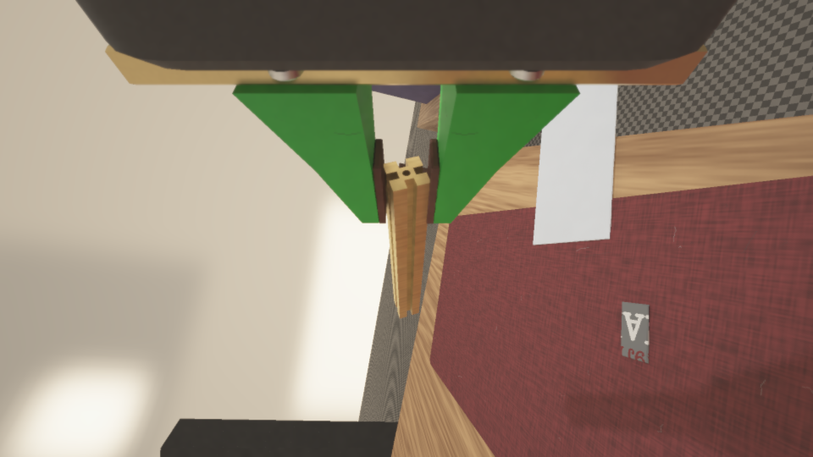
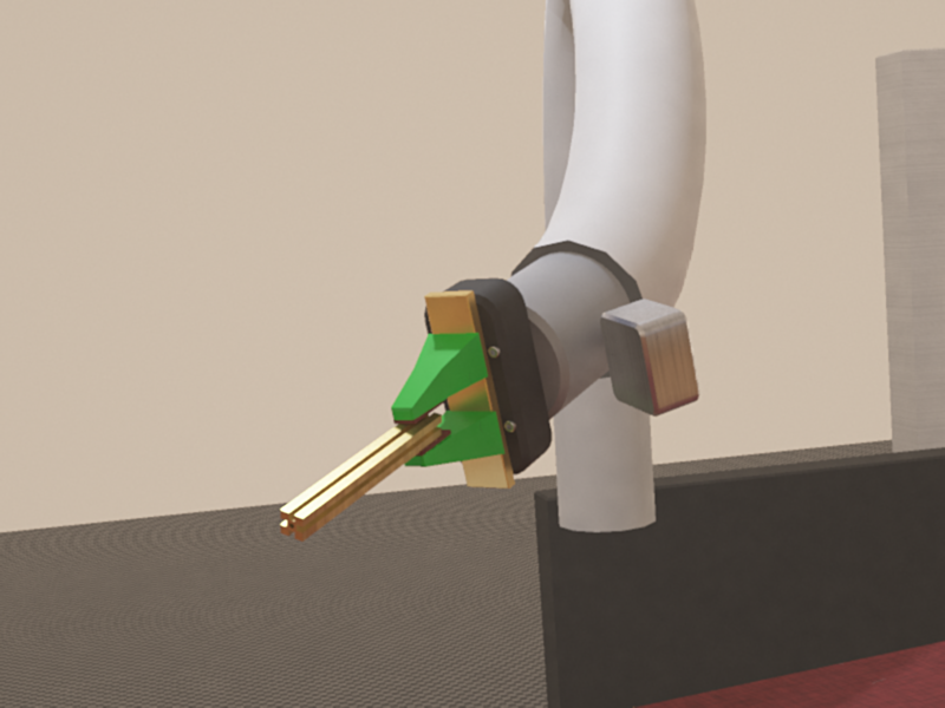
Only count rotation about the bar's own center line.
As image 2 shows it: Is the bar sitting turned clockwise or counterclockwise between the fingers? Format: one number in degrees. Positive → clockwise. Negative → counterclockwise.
17
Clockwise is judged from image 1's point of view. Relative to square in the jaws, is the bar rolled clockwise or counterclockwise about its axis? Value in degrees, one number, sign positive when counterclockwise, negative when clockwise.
17
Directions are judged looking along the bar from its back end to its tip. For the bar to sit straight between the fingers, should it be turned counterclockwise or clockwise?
Clockwise
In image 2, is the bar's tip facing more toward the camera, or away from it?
Toward
